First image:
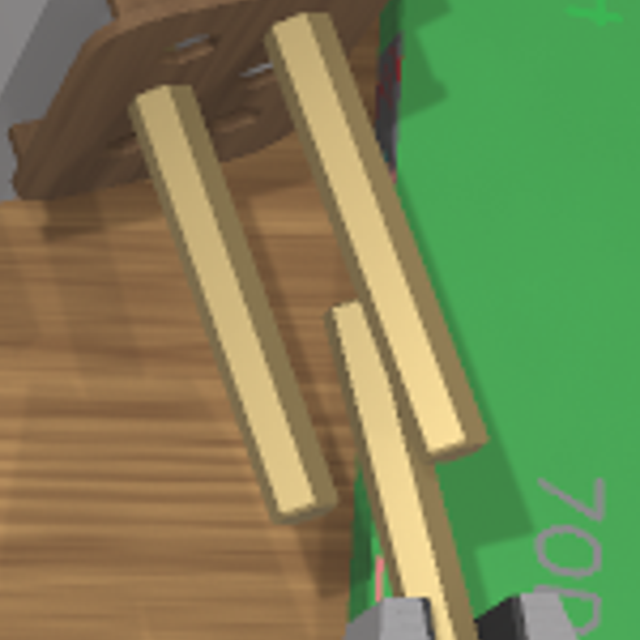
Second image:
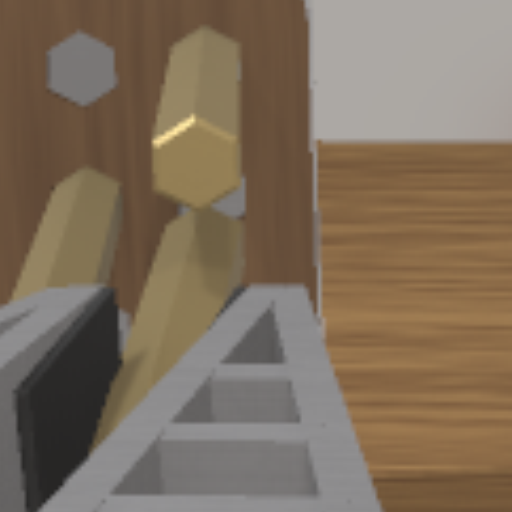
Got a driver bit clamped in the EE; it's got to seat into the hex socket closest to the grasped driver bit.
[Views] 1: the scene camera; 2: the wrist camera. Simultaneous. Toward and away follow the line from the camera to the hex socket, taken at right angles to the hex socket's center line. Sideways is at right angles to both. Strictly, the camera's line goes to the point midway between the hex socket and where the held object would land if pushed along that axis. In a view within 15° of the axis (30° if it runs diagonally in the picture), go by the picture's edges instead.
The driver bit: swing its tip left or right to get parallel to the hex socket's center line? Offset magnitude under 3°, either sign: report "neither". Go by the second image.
left
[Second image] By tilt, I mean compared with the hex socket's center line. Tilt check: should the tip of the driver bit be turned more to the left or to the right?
left
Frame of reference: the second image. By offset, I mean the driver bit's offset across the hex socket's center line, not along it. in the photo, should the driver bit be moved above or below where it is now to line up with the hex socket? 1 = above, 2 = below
2
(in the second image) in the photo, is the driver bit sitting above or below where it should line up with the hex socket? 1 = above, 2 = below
1
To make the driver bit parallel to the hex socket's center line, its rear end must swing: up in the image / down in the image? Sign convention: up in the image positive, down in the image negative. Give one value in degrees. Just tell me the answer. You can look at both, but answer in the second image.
4
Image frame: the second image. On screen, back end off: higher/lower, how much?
Lower, 4°
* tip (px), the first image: [355, 304]
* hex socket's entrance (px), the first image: [263, 75]
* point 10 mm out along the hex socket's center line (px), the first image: [287, 142]
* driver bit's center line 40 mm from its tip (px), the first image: [433, 607]
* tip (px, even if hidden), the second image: [206, 243]
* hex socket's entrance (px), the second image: [211, 198]
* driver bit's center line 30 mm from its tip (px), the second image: [177, 347]
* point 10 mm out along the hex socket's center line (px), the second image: [210, 217]
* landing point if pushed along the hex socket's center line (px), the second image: [210, 174]
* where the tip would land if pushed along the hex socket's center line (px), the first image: [268, 66]
